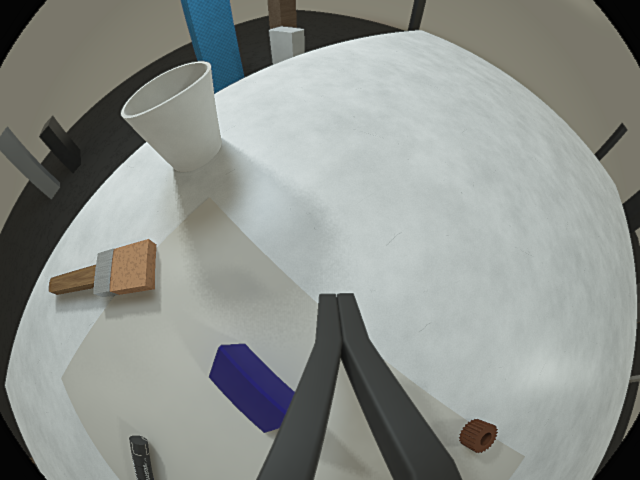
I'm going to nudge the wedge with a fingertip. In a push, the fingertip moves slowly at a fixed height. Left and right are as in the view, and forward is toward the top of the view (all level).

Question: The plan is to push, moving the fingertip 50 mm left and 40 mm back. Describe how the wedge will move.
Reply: It slides, and turns counterclockwise by about 25° (seen from above).
